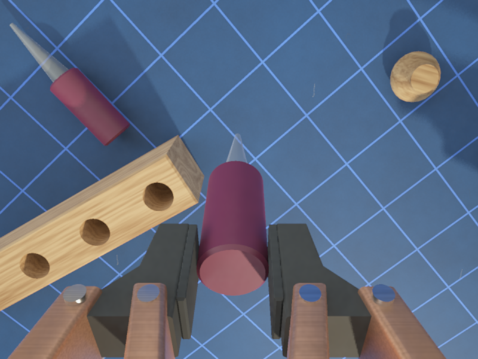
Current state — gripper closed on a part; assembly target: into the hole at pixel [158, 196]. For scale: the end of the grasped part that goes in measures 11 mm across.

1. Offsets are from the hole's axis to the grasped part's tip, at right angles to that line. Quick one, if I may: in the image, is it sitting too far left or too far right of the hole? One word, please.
right
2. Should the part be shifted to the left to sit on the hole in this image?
Yes
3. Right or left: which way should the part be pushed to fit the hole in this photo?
It should be pushed to the left.
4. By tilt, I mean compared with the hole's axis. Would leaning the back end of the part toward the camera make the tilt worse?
No
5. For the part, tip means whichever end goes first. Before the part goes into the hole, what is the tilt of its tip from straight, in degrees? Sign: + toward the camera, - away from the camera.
+15°
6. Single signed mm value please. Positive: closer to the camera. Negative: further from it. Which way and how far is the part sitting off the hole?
47.7
